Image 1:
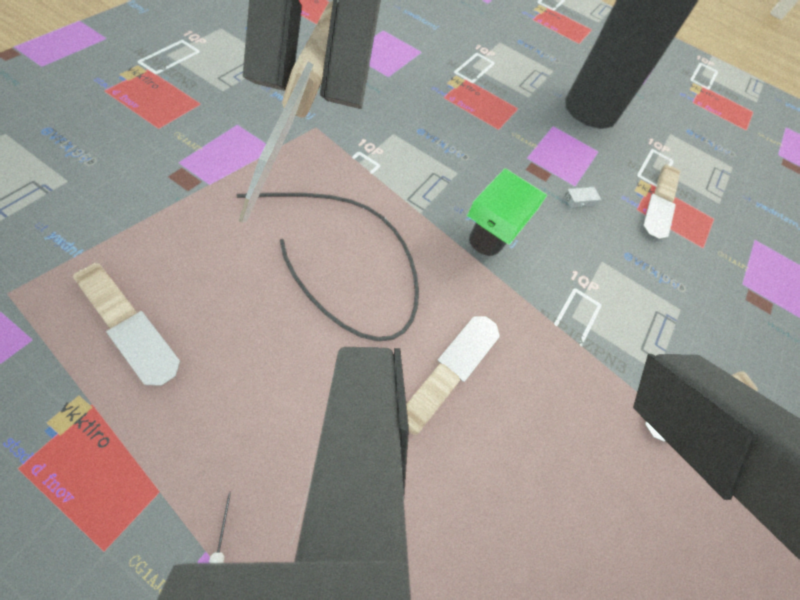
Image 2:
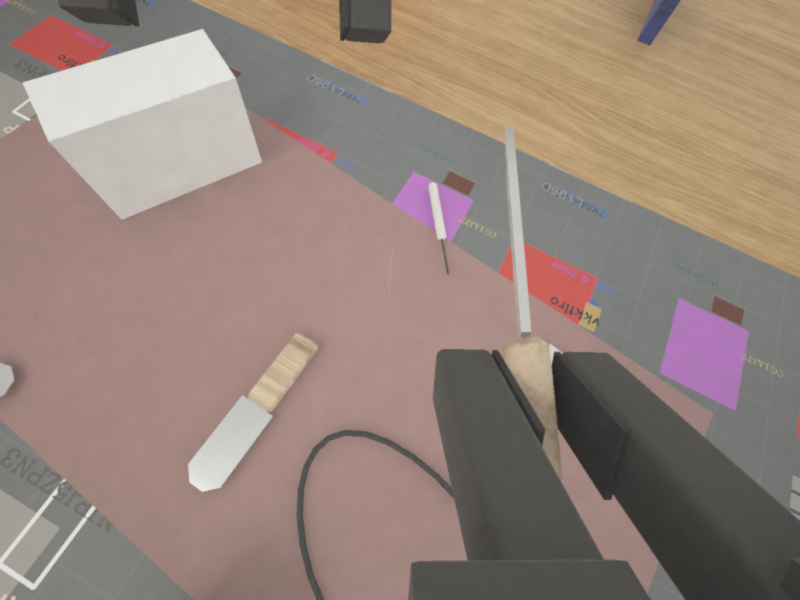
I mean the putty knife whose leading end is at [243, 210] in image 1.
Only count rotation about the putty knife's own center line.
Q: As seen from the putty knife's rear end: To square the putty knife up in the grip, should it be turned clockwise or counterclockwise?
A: clockwise
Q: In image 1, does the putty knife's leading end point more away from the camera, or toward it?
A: toward
